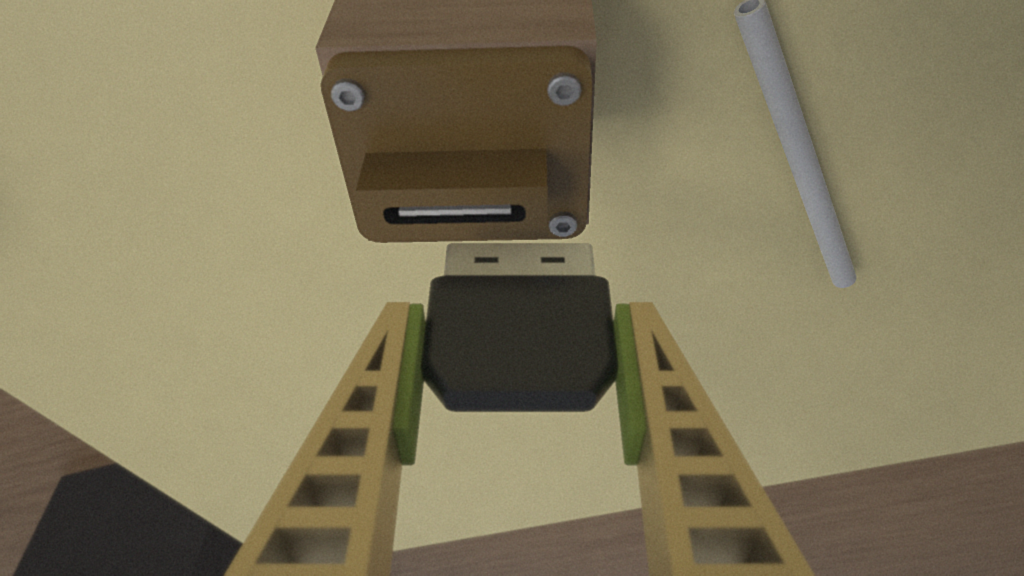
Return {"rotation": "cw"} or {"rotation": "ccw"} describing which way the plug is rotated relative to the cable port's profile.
{"rotation": "cw"}
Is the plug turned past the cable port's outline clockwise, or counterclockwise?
clockwise
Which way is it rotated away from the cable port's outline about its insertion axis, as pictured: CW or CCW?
CW
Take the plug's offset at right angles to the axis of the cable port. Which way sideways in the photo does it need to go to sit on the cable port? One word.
left
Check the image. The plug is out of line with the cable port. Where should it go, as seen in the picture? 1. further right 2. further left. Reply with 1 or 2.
2
